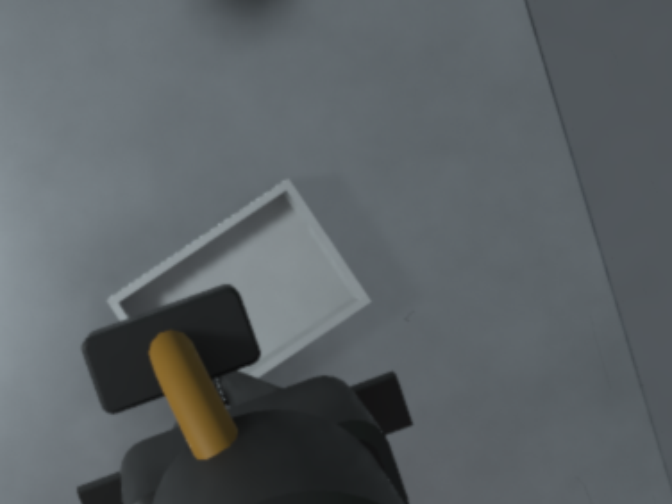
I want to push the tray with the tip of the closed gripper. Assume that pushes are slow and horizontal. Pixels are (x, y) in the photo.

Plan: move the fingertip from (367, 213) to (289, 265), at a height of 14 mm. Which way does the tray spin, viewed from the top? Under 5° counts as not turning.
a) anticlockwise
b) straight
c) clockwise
b
